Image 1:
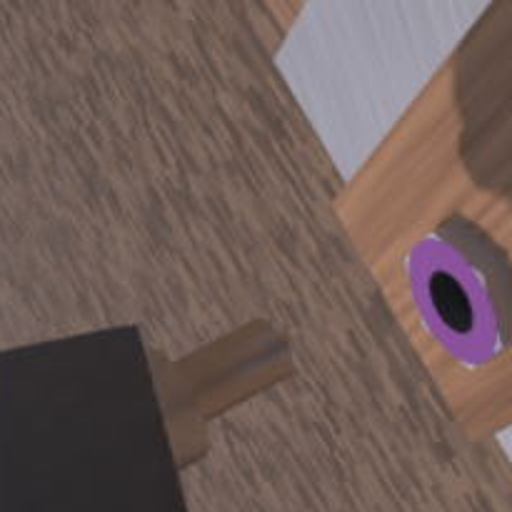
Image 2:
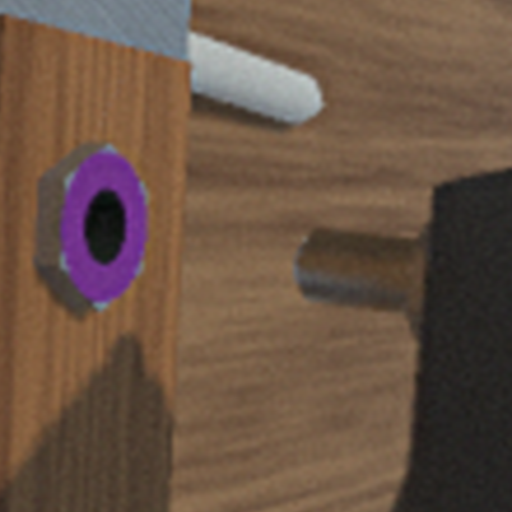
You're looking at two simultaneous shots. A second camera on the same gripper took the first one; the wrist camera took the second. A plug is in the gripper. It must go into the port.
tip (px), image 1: (279, 343)
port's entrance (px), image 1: (451, 302)
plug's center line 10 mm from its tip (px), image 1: (179, 397)
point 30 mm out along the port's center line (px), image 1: (139, 445)
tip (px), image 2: (307, 263)
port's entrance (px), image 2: (105, 226)
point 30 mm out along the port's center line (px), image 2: (475, 239)
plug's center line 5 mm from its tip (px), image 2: (367, 271)
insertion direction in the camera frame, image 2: [-0.90, -0.02, 0.44]
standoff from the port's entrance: 16.1 mm
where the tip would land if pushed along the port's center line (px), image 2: (121, 255)
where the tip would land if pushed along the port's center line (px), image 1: (445, 268)

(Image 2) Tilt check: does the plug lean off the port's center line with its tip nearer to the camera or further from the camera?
further

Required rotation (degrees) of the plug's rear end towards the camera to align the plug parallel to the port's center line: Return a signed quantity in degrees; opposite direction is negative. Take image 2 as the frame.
-4

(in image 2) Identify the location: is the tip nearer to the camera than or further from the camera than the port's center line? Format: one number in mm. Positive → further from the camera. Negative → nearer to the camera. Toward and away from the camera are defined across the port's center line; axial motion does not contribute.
2.4

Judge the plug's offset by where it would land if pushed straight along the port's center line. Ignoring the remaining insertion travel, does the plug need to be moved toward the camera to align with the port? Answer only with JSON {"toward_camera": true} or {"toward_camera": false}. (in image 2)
{"toward_camera": true}

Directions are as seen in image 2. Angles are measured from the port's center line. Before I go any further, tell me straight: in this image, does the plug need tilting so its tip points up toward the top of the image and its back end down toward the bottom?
No

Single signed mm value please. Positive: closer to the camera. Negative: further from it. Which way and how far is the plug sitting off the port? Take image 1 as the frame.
1.7

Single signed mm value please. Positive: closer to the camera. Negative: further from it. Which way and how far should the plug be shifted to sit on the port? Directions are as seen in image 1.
-1.7
